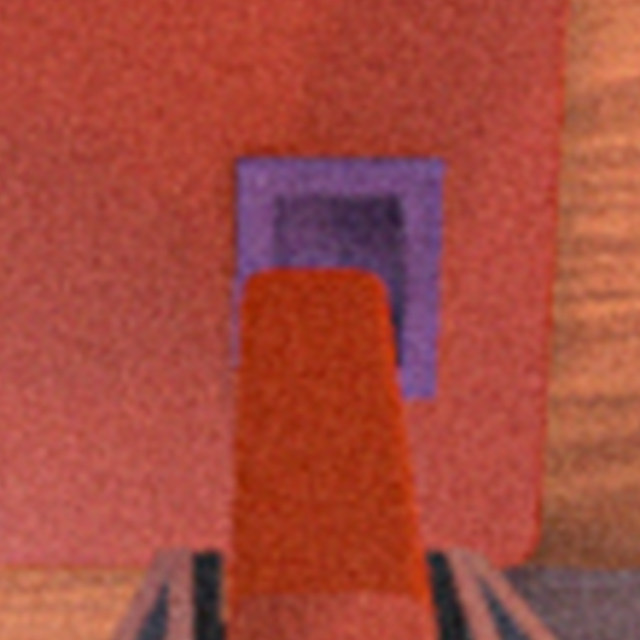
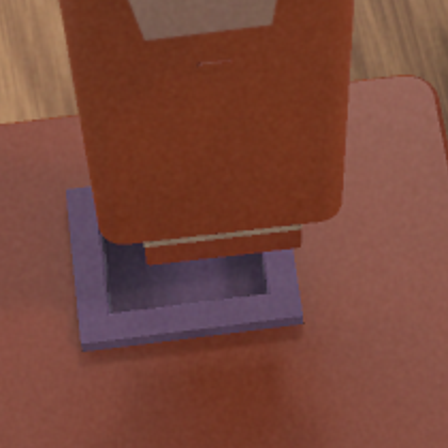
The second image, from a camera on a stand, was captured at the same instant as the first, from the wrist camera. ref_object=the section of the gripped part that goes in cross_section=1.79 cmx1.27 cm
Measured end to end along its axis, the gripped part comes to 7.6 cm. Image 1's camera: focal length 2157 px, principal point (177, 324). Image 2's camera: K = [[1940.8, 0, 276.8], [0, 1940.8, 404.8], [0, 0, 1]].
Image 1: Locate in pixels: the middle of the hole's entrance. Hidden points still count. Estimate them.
(338, 282)

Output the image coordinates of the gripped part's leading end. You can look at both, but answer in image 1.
(310, 370)

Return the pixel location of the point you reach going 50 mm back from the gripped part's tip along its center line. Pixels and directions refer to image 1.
(320, 596)

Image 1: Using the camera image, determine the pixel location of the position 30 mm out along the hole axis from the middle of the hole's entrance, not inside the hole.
(354, 380)

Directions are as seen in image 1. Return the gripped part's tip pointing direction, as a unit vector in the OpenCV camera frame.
[0.04, -0.35, 0.94]

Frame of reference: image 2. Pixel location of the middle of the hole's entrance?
(182, 251)

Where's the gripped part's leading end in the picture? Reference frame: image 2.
(217, 211)

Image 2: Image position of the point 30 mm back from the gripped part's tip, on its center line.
(209, 67)

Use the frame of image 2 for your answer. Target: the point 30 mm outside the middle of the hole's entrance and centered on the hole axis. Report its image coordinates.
(164, 118)

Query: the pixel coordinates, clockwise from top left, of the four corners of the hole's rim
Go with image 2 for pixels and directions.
(98, 211), (253, 192), (268, 292), (109, 312)

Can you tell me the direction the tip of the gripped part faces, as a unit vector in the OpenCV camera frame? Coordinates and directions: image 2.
[0.00, 0.40, 0.92]

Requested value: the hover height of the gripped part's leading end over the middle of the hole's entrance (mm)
14.5 mm

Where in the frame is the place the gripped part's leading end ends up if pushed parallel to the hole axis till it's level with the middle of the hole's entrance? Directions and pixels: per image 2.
(223, 271)

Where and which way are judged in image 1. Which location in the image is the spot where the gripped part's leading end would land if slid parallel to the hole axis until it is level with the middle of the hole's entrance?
(305, 324)

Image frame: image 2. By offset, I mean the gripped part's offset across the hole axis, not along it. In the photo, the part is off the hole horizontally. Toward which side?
The right side

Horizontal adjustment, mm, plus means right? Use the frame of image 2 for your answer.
-4.8 mm

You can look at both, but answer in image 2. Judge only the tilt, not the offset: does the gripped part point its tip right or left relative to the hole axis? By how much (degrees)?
Left, 1 degree

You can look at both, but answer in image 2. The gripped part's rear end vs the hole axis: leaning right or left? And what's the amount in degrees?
Right, 1 degree

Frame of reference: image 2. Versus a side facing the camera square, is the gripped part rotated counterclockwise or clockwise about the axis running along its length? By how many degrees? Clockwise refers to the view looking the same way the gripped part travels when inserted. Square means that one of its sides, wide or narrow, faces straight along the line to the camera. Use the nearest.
Counterclockwise, 4 degrees

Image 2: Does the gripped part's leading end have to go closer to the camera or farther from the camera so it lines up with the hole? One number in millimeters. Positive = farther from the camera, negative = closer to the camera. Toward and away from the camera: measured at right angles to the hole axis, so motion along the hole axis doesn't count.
+3.5

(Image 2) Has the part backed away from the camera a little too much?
No

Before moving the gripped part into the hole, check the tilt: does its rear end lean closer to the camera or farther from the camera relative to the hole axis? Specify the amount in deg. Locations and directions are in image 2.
Closer, 1 degree
